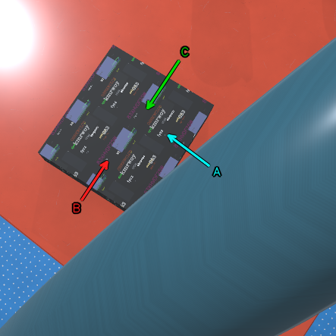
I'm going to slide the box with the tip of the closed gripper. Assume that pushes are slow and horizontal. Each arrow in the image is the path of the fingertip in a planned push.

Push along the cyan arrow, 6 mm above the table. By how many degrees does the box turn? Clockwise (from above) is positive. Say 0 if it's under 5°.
-11

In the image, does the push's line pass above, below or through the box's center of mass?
Above it

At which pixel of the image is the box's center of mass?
[127, 133]

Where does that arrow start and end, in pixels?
From [208, 165] to [168, 135]
